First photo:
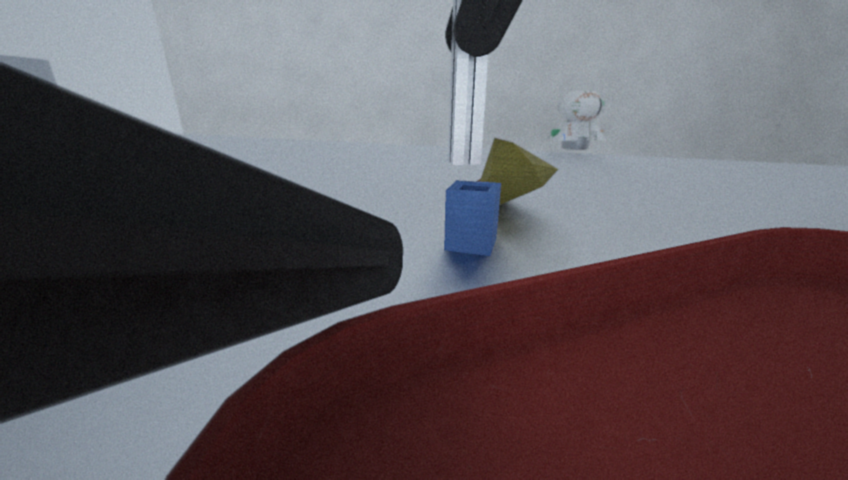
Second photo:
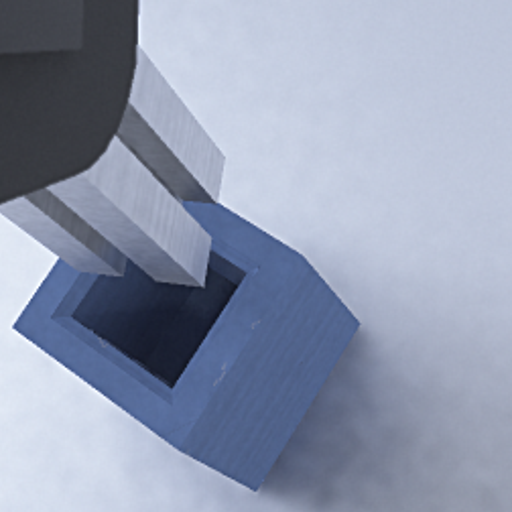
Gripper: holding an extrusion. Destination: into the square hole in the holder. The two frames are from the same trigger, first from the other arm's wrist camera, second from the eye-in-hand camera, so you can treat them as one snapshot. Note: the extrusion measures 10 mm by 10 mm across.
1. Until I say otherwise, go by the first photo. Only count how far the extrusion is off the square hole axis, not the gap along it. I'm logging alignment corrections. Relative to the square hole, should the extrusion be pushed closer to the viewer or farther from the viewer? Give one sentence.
It should be pushed closer to the viewer.

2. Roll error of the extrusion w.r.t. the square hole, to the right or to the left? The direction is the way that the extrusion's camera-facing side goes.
right

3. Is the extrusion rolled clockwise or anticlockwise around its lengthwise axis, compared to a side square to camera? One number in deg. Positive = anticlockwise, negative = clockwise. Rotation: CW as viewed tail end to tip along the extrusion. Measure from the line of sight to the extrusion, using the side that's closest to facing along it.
13.9

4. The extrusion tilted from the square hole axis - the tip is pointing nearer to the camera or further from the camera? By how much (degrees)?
2.6° nearer

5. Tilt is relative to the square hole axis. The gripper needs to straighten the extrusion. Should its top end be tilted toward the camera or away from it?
toward

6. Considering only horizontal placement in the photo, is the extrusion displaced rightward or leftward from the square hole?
It's displaced leftward.

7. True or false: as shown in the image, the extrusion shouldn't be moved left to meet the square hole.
True
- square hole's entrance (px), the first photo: (474, 186)
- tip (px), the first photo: (463, 162)
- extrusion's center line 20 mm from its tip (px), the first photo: (466, 104)
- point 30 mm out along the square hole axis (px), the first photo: (479, 99)
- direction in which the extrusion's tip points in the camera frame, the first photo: [-0.01, 0.94, 0.34]
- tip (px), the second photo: (151, 214)
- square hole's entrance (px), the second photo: (154, 292)
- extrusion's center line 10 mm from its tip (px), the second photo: (112, 175)
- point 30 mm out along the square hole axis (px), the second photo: (6, 173)
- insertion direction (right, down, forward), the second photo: [0.31, 0.44, 0.84]
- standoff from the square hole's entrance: 8.4 mm
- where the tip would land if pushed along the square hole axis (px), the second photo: (184, 244)
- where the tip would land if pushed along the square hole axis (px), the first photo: (462, 185)

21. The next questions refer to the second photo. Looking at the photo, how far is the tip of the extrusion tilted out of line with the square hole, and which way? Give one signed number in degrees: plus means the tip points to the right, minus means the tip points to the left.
-2.2°
